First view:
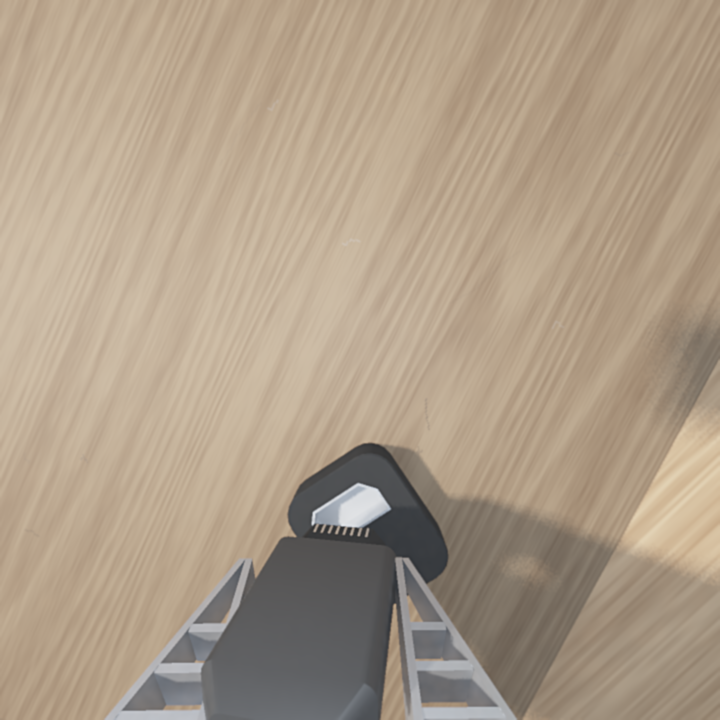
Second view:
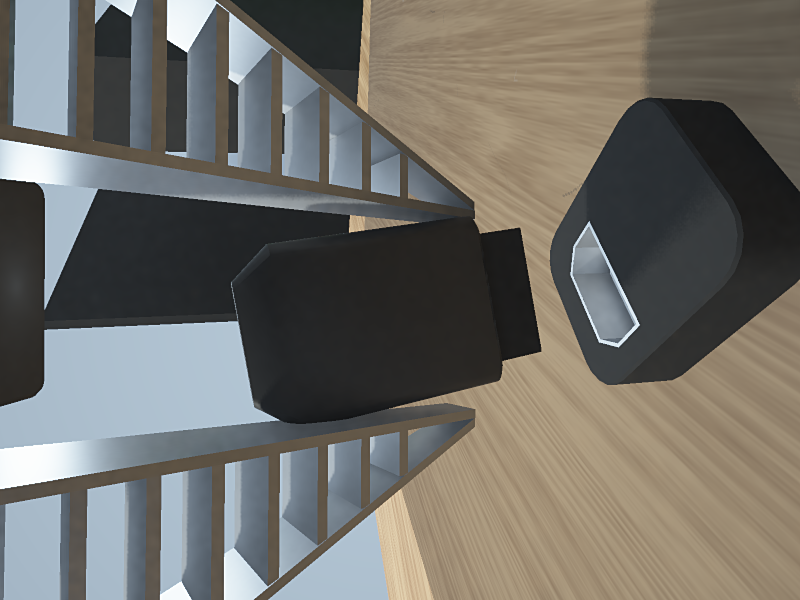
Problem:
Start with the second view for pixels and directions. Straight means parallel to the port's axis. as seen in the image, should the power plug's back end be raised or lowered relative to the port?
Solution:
it should be raised.

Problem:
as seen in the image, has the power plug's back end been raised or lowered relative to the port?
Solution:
it's been lowered.

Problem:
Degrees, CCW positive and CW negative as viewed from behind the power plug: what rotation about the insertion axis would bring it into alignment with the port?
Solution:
34°

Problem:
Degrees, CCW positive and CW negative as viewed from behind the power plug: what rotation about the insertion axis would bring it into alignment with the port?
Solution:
34°

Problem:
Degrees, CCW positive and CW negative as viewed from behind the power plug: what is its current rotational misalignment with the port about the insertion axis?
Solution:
-34°

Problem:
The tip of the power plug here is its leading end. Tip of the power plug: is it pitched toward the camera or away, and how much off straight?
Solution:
Away, 6°
